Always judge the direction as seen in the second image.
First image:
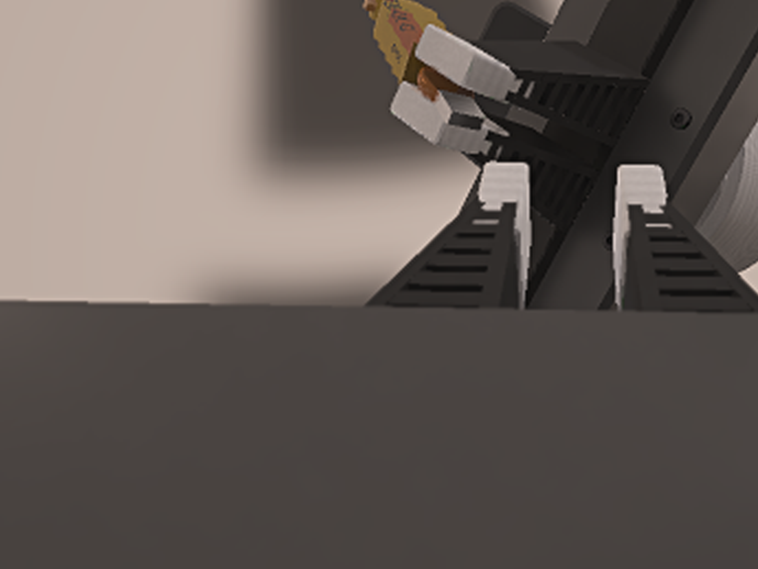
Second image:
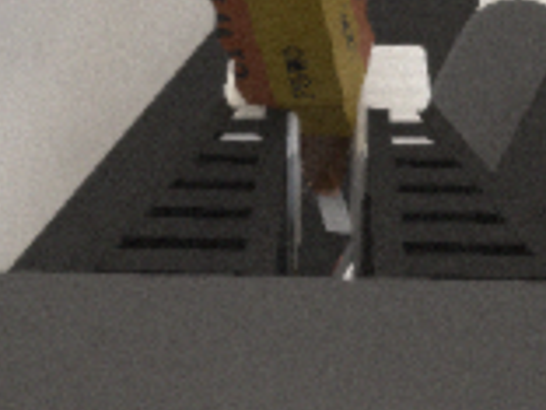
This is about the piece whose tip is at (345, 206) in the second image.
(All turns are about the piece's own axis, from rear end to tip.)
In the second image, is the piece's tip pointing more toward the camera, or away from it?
away
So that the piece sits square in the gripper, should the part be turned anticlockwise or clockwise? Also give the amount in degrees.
10° anticlockwise
